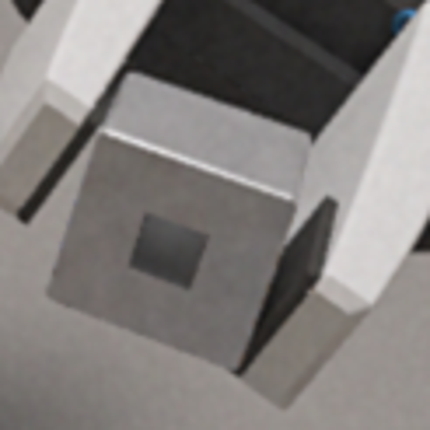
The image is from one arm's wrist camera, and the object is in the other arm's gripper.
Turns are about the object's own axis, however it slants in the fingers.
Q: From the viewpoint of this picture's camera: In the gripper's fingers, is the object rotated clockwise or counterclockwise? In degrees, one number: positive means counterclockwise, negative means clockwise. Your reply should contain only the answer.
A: +16
